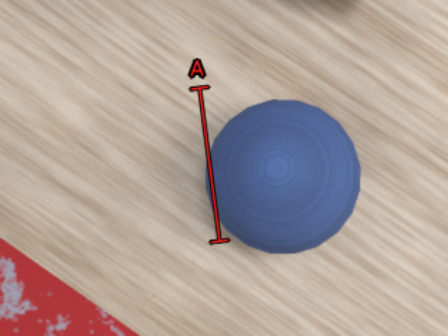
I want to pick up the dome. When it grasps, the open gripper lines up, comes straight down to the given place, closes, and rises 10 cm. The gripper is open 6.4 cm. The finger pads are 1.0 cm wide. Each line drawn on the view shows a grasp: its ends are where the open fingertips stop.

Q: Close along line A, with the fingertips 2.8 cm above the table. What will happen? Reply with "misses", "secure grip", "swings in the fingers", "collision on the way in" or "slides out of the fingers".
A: misses
